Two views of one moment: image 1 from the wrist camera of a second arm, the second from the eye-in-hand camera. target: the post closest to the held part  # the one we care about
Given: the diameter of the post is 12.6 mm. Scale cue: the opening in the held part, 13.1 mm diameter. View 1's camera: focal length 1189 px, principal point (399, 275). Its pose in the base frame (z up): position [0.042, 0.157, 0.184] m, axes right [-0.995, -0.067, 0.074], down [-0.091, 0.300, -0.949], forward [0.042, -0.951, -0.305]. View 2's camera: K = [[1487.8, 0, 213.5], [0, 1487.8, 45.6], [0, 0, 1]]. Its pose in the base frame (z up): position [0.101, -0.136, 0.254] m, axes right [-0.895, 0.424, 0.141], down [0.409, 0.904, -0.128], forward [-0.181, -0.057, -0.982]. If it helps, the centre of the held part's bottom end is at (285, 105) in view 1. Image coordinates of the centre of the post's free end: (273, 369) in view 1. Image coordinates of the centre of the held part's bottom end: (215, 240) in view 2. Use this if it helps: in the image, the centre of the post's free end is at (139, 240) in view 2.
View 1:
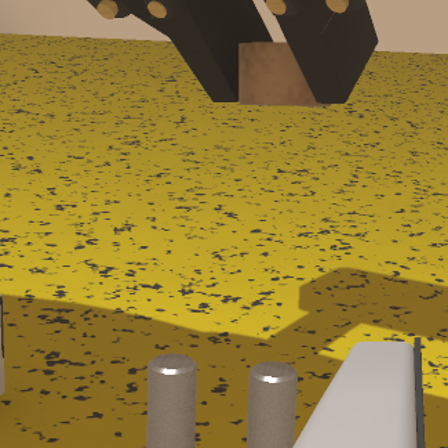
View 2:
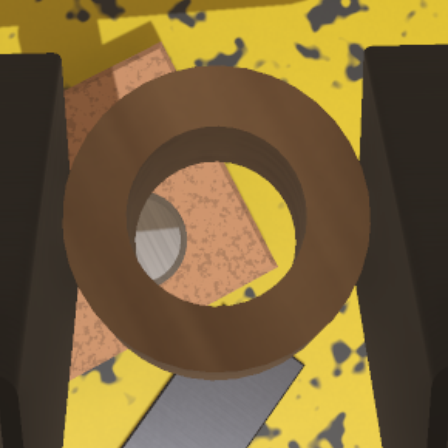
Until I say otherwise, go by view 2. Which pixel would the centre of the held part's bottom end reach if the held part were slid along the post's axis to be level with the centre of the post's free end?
(138, 240)

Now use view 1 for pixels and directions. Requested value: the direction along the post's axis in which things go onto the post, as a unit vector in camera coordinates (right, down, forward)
[-0.07, 0.95, 0.31]

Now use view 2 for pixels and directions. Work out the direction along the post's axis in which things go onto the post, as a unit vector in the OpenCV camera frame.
[-0.14, 0.13, 0.98]

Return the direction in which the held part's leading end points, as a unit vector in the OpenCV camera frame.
[0.00, 0.26, 0.97]

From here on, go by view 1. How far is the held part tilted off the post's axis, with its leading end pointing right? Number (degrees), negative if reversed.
2.3

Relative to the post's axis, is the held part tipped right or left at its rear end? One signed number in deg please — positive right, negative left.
-2.3

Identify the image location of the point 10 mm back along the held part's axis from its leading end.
(285, 63)

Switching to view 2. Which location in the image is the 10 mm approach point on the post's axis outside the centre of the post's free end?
(146, 240)

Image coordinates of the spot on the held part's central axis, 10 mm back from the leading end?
(216, 223)

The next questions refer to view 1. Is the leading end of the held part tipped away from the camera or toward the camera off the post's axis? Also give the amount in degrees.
toward, 10.6°

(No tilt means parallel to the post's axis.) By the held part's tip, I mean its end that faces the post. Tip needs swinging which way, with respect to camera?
Away from the camera.

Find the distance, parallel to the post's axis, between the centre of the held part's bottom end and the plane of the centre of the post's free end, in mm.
69 mm

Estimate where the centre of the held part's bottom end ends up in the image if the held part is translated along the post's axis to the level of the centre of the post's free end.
(273, 369)

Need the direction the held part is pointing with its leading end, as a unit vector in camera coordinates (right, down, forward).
[-0.02, 0.99, 0.13]

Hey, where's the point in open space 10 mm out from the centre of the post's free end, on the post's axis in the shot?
(275, 333)
